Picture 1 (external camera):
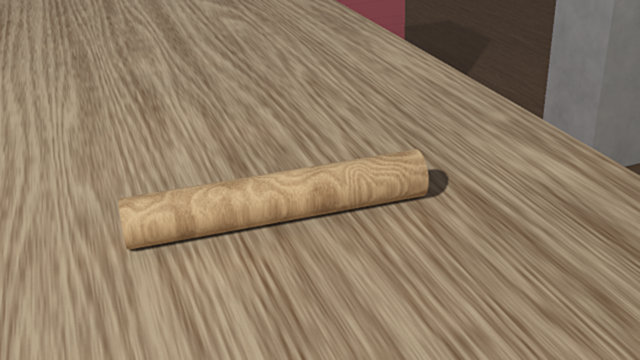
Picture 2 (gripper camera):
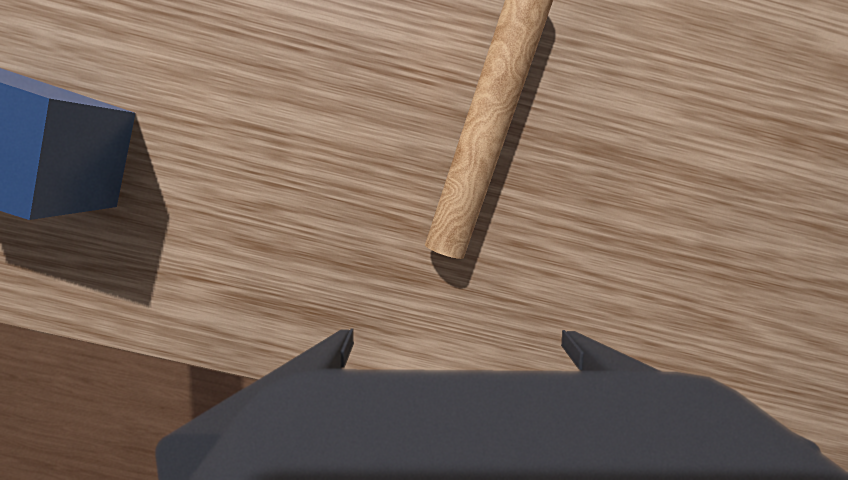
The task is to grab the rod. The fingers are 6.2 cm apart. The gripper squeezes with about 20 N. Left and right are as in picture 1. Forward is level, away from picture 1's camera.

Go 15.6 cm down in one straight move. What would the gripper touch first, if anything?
The table
